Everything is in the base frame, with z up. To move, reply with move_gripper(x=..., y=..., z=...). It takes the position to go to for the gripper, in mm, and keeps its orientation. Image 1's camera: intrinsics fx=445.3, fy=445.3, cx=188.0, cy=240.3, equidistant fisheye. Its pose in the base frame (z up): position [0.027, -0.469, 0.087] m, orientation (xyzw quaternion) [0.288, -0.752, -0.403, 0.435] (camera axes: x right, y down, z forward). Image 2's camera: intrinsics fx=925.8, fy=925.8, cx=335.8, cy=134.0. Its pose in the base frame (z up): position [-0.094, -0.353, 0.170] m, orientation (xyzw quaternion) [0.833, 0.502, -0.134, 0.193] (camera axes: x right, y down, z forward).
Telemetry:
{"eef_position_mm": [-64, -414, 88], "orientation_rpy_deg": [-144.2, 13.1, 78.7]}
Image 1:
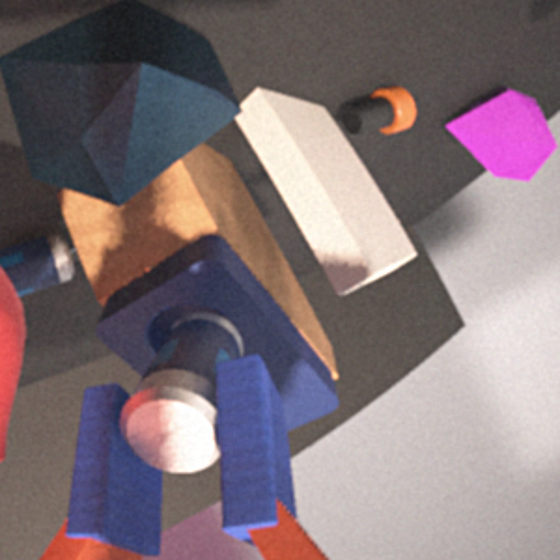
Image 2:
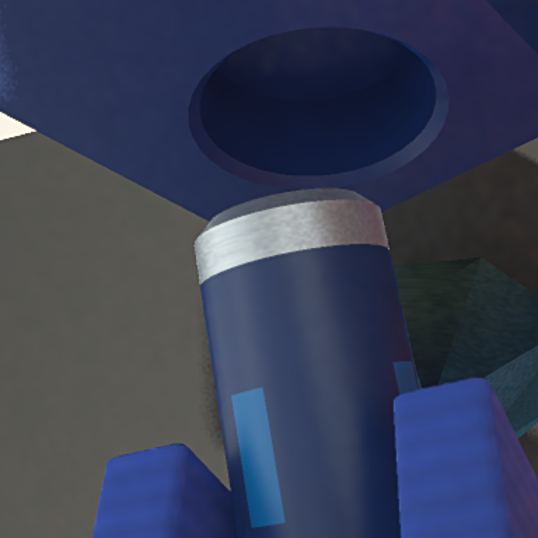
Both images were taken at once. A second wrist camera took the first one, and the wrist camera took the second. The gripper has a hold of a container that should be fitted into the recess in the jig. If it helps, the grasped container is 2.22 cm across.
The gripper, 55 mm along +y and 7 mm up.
move_gripper(x=-64, y=-359, z=95)

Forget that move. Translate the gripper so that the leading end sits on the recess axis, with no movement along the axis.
move_gripper(x=-66, y=-406, z=90)
